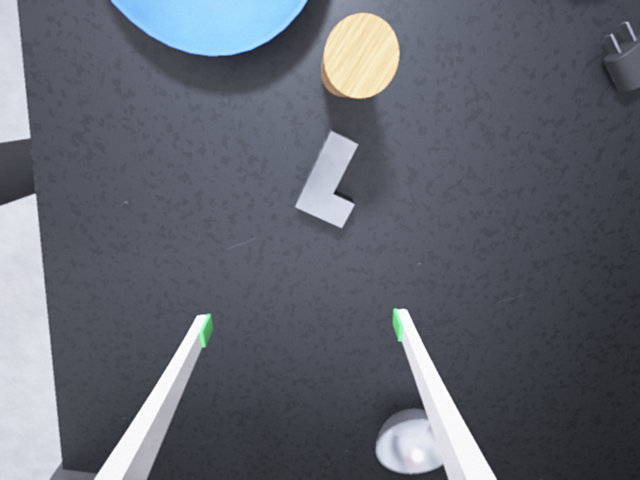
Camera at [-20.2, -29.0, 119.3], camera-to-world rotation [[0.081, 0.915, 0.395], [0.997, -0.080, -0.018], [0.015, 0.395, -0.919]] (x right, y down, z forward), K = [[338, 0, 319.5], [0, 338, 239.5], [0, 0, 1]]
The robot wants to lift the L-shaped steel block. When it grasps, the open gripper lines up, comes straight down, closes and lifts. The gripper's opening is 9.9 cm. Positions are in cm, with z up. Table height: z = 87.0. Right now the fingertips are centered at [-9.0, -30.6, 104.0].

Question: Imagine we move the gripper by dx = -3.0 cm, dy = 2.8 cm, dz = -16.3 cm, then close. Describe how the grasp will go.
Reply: It's held firmly, and lifts cleanly.

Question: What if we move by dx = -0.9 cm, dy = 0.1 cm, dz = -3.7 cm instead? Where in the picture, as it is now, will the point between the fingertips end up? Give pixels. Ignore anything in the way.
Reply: [305, 271]

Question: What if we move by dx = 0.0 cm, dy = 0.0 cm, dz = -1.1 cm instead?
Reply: [302, 306]

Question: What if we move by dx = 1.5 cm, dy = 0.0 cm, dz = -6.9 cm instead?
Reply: [308, 279]

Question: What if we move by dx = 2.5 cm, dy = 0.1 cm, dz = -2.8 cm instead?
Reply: [309, 324]

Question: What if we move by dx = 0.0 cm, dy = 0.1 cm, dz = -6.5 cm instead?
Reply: [307, 263]

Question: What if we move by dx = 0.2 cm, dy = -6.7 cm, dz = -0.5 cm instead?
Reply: [185, 324]

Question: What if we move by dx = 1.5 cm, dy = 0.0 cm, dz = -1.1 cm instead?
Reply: [305, 328]

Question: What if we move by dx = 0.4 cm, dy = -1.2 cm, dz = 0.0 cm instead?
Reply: [282, 326]
